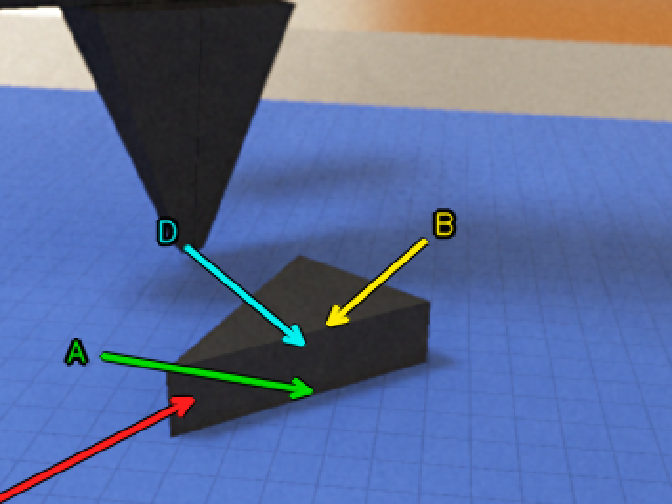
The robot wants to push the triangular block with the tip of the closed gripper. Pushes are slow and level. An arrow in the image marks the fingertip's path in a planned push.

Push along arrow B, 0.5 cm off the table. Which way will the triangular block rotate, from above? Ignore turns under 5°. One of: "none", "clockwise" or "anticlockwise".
none
